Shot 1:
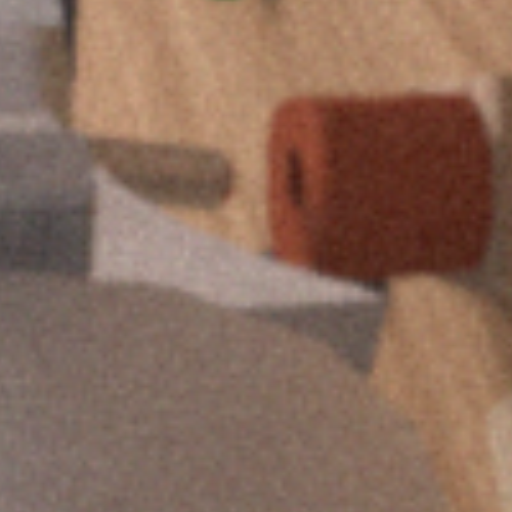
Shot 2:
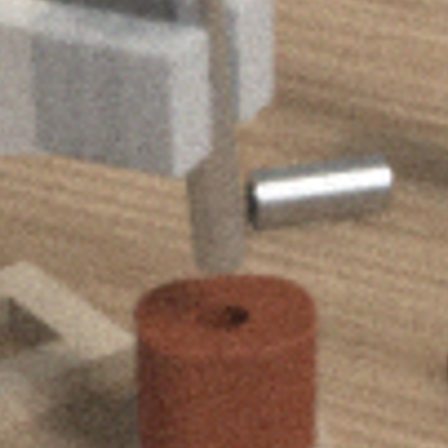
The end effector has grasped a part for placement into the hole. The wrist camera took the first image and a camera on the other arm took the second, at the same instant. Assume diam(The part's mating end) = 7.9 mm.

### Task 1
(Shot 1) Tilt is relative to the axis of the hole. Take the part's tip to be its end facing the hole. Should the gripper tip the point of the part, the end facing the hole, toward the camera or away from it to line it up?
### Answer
Toward the camera

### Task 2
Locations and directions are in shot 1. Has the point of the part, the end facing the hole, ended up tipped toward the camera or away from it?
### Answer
Away from it

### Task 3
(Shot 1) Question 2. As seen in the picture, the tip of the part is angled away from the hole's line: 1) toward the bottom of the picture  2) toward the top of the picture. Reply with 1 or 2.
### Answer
1

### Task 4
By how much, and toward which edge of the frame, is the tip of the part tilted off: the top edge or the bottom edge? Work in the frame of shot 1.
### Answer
8° toward the bottom edge

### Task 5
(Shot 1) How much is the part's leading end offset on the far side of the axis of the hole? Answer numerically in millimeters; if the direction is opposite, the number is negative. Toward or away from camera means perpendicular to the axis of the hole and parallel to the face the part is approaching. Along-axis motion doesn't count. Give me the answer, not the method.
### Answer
0.0

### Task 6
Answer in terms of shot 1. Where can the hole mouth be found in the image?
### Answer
(294, 180)

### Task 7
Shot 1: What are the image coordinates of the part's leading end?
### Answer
(227, 182)

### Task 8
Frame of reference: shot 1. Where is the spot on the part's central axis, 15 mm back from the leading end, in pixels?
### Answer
(112, 169)

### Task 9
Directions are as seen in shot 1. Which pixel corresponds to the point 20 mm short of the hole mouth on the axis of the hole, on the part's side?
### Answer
(139, 185)

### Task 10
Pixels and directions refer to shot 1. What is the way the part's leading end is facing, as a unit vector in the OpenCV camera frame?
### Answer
[0.99, 0.12, 0.11]

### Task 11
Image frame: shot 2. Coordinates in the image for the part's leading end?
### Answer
(220, 265)

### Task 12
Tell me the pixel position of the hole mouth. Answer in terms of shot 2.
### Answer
(221, 315)

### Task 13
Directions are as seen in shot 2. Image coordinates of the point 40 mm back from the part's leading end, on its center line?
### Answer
(199, 39)

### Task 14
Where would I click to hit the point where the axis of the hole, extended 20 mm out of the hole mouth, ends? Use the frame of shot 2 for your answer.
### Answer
(219, 198)

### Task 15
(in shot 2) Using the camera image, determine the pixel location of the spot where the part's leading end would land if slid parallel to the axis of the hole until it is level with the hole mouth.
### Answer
(221, 315)

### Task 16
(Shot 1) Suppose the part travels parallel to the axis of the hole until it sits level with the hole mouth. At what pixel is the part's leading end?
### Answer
(294, 180)

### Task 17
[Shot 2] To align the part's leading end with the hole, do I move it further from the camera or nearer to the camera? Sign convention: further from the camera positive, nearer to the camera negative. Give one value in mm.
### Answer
0.0

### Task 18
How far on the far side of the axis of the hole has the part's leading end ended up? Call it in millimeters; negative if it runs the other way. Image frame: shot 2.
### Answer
0.0

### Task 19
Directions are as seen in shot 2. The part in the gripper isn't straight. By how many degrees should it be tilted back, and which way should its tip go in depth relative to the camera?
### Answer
9°, tip toward the camera
